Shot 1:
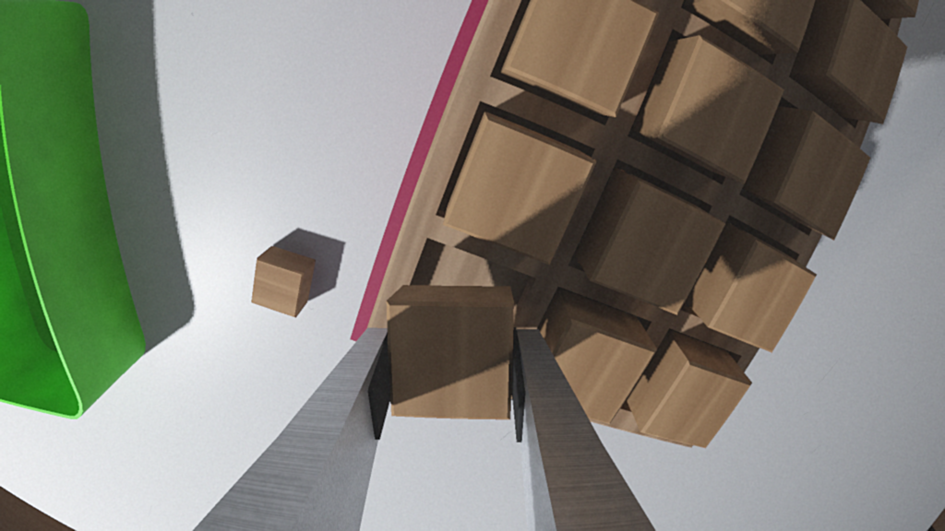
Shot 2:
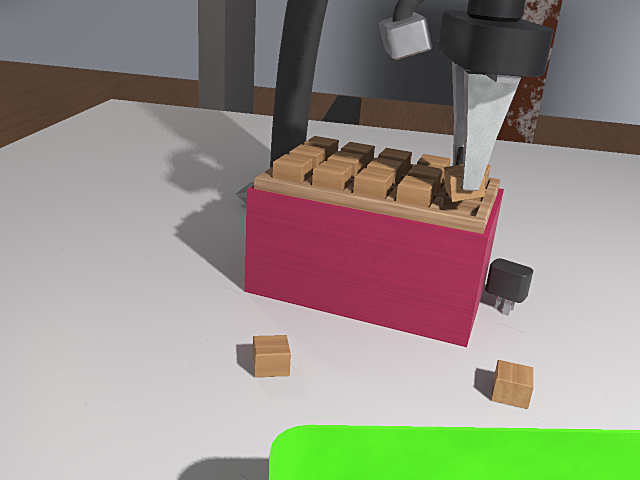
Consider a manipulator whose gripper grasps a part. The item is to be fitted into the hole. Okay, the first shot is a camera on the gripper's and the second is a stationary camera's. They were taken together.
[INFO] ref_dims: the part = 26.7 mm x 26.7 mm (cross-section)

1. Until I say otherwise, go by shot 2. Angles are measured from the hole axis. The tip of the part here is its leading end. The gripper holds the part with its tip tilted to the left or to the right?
The tip is tilted to the right.
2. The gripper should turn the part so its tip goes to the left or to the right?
So the tip goes to the left.
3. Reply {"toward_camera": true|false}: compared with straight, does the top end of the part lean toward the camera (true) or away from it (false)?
{"toward_camera": true}
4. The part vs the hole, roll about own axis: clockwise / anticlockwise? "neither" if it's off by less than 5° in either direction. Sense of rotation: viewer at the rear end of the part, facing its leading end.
Anticlockwise
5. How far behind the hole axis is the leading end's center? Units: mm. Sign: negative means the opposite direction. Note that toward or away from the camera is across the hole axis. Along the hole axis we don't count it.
-0.2
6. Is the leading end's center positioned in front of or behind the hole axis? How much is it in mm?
In front, 0.2 mm
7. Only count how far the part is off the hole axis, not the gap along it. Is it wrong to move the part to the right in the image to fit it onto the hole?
Yes
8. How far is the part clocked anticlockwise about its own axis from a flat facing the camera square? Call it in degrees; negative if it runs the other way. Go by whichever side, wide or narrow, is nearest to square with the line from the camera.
+11
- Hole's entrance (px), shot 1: (461, 307)
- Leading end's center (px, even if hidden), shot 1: (456, 336)
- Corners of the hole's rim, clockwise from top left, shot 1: (426, 237), (536, 278), (492, 369), (391, 334)
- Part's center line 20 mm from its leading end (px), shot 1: (449, 362)
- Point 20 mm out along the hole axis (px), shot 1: (458, 344)
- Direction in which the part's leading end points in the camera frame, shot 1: [0.04, -0.13, 0.99]
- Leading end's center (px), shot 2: (464, 193)
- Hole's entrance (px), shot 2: (459, 206)
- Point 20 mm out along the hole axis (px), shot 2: (463, 183)
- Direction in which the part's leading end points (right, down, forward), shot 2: [0.16, 0.89, 0.44]
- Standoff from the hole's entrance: 11.9 mm
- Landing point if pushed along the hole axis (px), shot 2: (462, 207)
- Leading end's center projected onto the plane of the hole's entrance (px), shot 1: (458, 315)
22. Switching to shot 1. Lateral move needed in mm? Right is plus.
0.7 mm
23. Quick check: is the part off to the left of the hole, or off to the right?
It's off to the left.
